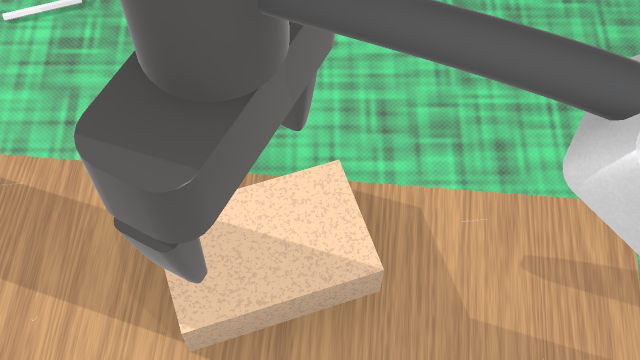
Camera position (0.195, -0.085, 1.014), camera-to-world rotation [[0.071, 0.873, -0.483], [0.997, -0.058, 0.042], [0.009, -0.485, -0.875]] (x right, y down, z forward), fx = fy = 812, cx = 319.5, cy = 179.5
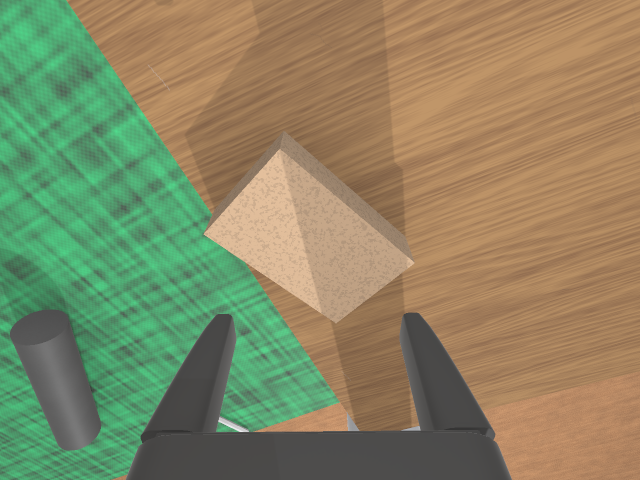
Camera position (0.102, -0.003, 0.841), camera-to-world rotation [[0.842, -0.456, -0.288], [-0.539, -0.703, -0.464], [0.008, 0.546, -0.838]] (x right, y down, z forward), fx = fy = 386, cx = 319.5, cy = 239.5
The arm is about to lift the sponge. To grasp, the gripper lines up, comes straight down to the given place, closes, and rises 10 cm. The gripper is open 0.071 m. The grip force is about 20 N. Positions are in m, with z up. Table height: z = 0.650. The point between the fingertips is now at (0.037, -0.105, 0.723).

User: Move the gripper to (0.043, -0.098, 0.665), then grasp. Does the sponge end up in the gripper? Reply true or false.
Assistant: false
